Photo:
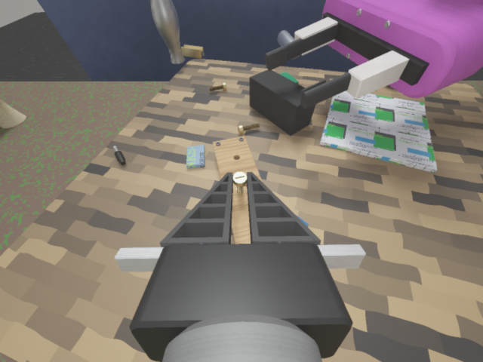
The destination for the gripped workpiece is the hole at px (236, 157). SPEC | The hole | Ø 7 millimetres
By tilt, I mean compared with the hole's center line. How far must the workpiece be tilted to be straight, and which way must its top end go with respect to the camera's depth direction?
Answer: 6 degrees, top end away from the camera

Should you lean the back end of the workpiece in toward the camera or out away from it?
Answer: away

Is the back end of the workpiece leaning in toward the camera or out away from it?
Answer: toward

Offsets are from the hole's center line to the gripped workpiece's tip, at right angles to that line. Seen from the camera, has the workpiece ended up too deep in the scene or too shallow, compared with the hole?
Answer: Too shallow

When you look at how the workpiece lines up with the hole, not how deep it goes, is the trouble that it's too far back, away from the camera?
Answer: No

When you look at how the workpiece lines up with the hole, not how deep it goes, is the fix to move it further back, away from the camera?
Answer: Yes
